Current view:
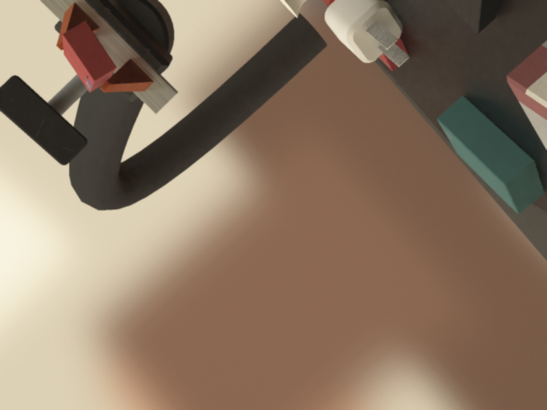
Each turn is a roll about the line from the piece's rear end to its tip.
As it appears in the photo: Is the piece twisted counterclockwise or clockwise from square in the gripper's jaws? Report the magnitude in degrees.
13° clockwise

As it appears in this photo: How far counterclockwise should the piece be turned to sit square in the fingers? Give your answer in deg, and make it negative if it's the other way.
13

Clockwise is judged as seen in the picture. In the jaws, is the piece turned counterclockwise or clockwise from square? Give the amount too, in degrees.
13° clockwise

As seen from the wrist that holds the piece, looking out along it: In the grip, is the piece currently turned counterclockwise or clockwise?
counterclockwise
